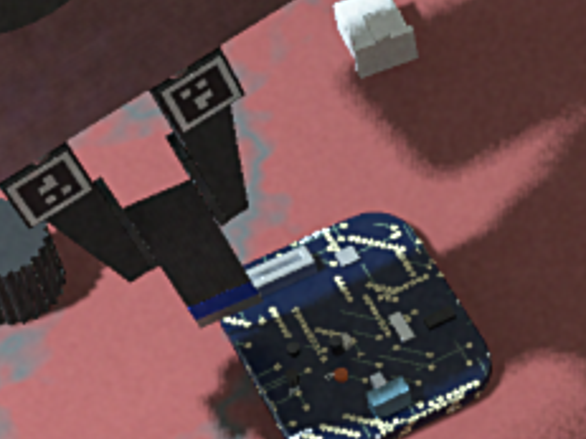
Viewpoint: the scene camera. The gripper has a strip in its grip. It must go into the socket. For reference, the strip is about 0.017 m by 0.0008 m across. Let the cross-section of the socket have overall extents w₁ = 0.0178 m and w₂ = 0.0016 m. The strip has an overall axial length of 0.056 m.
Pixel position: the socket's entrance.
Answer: (269, 270)

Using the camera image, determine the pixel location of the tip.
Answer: (231, 314)

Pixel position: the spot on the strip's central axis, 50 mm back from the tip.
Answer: (164, 206)

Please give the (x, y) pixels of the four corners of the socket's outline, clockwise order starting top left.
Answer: (236, 282), (300, 253), (302, 257), (238, 286)

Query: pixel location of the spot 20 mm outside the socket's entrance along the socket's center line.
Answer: (256, 222)

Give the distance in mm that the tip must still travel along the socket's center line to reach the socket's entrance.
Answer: 2 mm

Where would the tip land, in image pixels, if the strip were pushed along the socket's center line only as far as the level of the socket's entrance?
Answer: (233, 319)

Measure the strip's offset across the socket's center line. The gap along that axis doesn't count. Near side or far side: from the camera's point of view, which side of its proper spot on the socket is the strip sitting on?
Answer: Near side

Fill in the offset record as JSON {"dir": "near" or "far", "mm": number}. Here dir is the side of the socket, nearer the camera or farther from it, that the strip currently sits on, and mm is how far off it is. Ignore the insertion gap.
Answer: {"dir": "near", "mm": 12}

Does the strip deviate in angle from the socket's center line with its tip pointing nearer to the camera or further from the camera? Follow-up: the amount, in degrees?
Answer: Further, 2°

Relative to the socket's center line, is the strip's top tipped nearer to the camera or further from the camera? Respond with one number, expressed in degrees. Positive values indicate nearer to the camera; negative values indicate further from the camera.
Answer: 2

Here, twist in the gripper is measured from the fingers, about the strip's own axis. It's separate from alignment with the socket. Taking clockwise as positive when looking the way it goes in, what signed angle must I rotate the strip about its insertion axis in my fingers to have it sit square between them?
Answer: -12°

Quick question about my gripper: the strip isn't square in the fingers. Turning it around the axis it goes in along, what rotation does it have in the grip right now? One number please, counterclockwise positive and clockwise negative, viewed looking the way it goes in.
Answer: -12°

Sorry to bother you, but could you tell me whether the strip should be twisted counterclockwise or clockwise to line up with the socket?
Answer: Counterclockwise

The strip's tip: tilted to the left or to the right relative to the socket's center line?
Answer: Right

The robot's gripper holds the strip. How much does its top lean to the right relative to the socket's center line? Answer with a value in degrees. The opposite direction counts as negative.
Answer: -9
